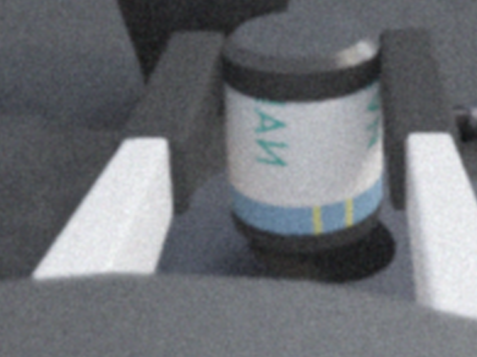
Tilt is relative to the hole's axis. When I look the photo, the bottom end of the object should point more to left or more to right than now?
left
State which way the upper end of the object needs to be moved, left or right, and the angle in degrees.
Right, 7 degrees
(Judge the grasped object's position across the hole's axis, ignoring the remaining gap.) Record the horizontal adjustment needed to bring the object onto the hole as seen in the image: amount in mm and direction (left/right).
3.2 mm right
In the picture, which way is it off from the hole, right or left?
left
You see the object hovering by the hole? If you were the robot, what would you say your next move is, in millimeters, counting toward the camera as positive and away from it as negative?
-5.0 mm
